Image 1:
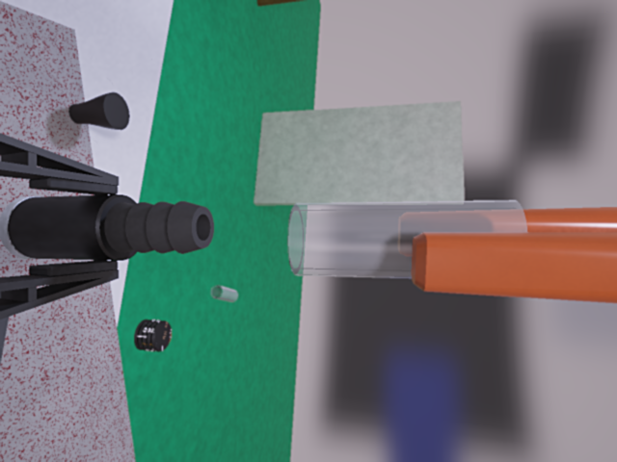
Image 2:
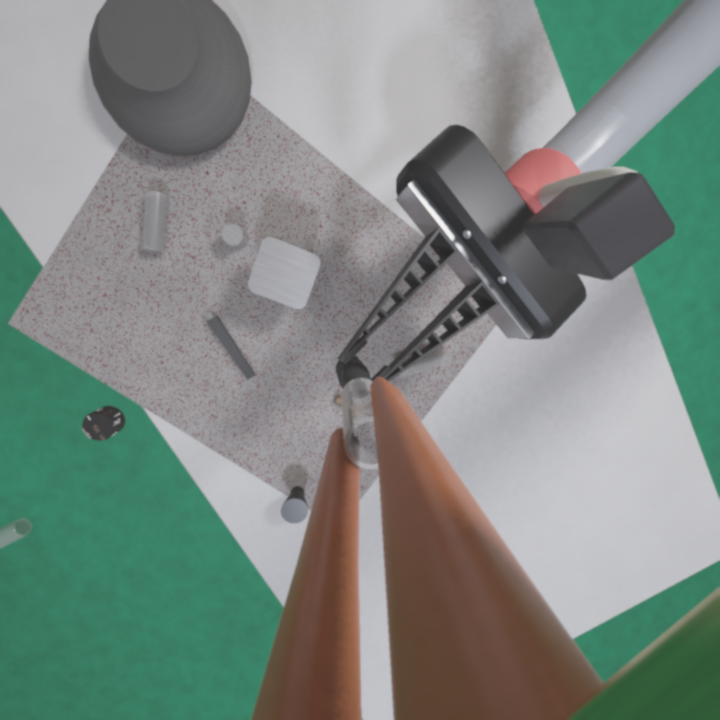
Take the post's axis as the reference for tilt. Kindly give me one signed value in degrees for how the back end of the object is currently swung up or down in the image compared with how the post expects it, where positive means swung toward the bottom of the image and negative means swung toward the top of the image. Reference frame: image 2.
+3°

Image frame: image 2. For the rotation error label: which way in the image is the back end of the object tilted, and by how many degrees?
Left, 3°

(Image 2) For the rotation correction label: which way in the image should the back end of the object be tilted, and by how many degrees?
Right, 3°

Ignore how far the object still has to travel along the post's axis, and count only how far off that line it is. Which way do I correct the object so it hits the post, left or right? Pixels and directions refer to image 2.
right

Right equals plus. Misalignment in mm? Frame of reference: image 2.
-2.6 mm

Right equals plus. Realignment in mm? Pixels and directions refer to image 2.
2.6 mm

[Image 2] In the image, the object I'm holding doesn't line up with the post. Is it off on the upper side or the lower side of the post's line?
upper

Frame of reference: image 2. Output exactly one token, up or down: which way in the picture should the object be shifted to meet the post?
down

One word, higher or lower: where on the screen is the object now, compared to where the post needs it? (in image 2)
higher
